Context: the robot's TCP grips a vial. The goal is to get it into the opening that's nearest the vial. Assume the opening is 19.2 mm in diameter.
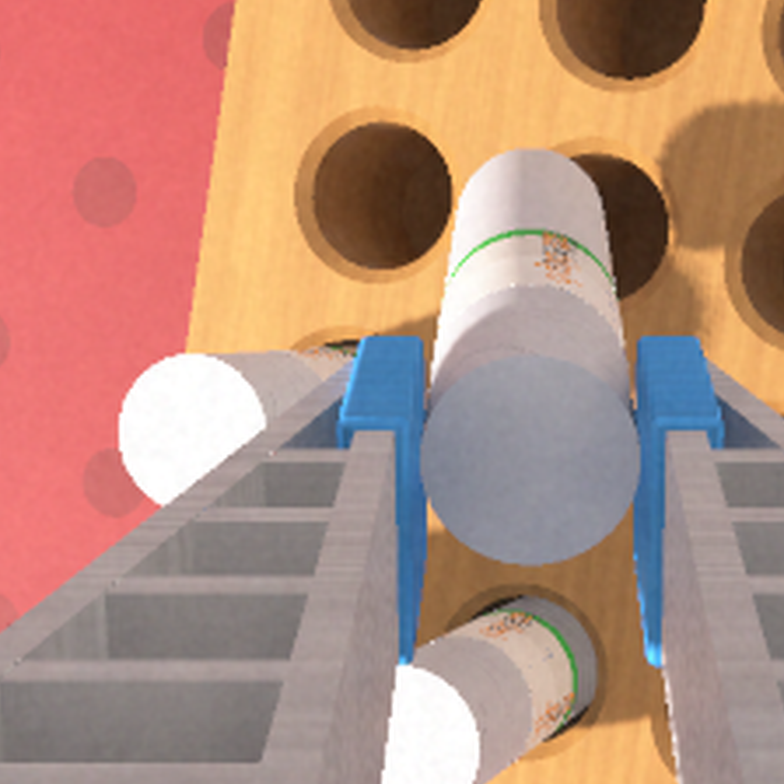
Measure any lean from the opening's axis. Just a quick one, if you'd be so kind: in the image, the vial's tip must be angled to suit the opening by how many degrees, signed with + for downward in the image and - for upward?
+15°
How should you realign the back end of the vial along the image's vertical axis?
Tilt it up
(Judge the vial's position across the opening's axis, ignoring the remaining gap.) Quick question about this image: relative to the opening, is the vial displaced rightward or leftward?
It's displaced leftward.
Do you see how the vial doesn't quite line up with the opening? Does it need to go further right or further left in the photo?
It needs to go further right.
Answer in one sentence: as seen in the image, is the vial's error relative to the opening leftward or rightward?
Its error is leftward.
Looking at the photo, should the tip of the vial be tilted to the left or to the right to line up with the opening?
To the right.
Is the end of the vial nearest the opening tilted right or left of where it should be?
left
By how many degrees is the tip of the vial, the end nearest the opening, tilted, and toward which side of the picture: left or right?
14° to the left
